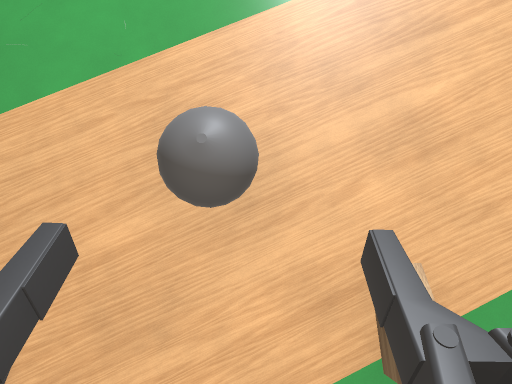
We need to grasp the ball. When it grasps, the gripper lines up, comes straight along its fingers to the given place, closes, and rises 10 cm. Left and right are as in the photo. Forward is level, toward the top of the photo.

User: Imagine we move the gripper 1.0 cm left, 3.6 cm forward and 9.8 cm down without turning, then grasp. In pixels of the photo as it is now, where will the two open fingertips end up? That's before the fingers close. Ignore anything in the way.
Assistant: [146, 194] and [290, 197]

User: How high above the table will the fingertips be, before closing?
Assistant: 1.3 cm

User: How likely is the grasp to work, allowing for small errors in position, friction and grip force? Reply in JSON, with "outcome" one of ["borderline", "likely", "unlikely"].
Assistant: {"outcome": "unlikely"}

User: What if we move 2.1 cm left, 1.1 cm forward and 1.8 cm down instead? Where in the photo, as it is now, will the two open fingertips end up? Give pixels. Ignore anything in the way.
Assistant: [41, 213] and [284, 218]

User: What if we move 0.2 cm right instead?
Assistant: [79, 239] and [370, 245]
